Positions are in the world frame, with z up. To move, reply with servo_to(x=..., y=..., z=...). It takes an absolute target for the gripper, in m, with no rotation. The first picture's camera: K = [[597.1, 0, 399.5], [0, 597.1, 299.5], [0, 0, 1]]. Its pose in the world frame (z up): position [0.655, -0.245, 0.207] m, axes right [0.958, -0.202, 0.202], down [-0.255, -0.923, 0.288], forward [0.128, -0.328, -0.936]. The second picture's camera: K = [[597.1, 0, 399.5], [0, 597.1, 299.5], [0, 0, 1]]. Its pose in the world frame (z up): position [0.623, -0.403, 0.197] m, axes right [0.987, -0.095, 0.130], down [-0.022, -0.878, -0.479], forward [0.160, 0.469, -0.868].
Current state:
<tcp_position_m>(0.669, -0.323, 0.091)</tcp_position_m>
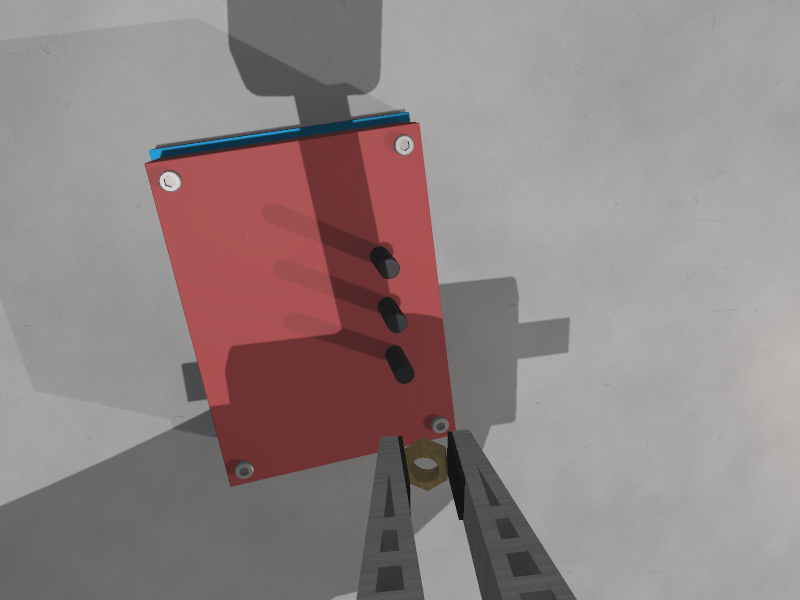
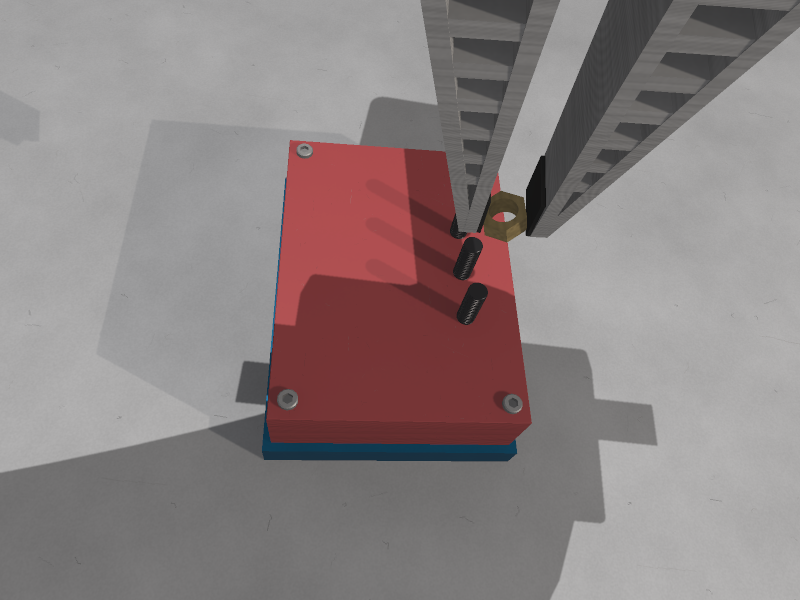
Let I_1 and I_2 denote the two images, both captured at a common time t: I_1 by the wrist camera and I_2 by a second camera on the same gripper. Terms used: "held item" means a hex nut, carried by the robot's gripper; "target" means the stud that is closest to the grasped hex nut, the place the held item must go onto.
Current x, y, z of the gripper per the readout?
(0.669, -0.323, 0.091)

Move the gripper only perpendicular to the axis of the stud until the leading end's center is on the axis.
servo_to(x=0.673, y=-0.320, z=0.091)

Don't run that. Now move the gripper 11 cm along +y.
servo_to(x=0.669, y=-0.213, z=0.091)
